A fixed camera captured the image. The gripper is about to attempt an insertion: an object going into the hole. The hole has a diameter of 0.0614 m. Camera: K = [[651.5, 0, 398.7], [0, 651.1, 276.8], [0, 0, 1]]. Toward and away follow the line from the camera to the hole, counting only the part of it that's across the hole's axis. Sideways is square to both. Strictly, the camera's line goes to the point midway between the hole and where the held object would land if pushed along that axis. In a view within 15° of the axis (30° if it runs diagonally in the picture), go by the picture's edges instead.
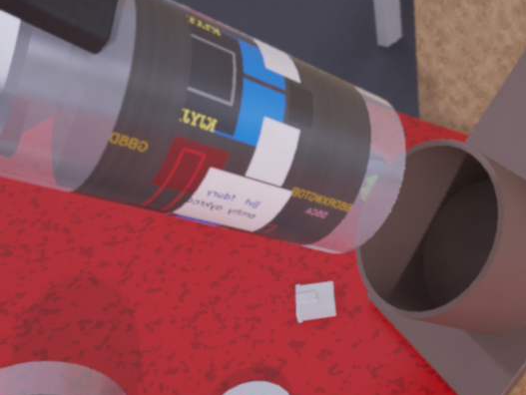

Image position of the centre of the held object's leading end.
(353, 175)
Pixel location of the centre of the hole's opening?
(423, 227)
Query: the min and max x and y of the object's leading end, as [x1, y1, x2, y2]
[308, 103, 405, 248]
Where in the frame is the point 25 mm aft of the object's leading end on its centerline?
(294, 155)
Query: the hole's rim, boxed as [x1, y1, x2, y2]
[360, 145, 497, 311]
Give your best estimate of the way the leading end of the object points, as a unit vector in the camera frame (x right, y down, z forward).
[0.71, 0.16, 0.68]
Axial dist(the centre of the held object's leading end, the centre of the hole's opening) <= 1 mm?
no
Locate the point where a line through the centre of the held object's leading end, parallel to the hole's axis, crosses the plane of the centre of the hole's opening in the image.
(394, 194)
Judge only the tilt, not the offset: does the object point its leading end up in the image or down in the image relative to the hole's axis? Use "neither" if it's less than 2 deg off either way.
up
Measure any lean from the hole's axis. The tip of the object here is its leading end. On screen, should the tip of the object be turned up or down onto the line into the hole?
down
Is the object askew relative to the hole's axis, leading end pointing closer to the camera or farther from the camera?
closer
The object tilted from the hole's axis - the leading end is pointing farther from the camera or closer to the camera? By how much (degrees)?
6 deg closer
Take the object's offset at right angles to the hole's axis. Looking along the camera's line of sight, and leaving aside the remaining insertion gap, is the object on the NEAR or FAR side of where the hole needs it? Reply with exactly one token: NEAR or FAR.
FAR
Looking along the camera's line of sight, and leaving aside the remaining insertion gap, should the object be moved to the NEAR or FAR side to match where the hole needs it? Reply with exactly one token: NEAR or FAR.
NEAR
